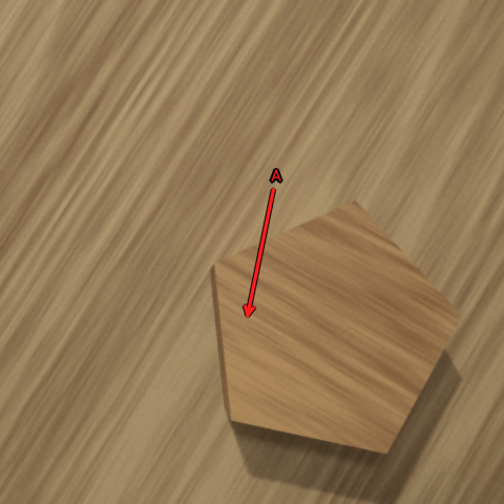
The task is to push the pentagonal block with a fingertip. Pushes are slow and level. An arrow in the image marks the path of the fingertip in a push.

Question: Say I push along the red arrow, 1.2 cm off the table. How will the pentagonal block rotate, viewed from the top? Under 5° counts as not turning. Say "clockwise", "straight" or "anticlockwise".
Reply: anticlockwise
